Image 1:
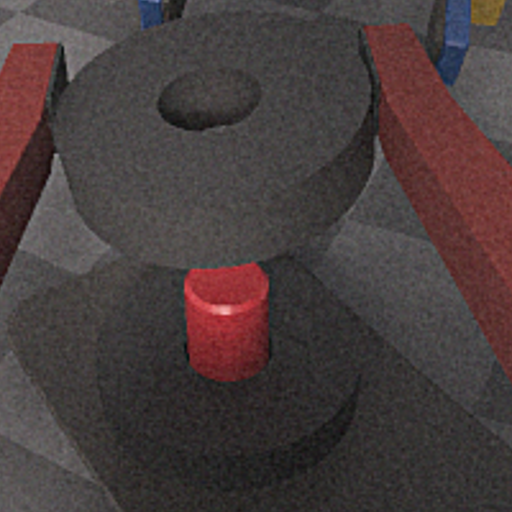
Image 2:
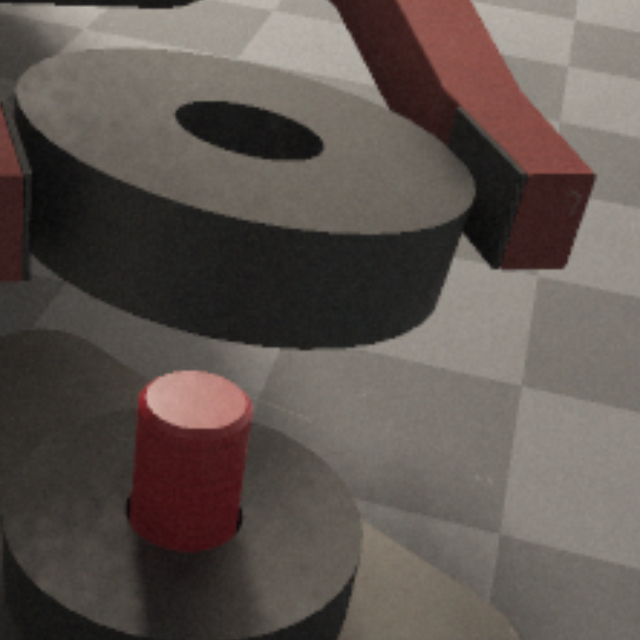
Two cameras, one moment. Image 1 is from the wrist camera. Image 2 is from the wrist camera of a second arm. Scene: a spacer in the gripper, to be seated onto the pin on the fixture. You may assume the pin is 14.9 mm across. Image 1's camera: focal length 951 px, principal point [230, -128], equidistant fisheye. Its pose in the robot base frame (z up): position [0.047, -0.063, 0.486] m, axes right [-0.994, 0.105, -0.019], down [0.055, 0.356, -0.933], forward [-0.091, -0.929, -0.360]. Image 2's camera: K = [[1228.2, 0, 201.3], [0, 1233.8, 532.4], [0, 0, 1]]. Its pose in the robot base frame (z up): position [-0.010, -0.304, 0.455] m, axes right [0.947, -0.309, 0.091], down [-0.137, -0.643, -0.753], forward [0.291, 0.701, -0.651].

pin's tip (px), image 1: [226, 279]
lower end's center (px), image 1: [221, 157]
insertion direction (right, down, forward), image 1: [0.02, 0.93, 0.36]
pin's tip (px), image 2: [196, 399]
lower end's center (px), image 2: [225, 238]
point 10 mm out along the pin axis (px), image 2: [203, 332]
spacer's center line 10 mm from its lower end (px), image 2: [244, 152]
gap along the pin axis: 25 mm
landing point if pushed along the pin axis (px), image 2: [205, 417]
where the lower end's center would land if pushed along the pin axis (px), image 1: [224, 264]
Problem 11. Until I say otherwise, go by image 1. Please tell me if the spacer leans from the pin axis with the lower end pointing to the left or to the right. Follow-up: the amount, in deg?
right, 7°
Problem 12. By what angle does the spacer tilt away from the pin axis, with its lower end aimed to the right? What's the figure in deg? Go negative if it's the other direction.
7
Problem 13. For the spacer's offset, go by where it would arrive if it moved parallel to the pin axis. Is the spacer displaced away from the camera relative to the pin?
Yes
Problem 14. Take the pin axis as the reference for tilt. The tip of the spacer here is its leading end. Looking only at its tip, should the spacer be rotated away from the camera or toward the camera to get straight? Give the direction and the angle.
Toward the camera, 2°
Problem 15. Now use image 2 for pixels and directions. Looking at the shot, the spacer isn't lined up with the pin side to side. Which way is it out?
Right
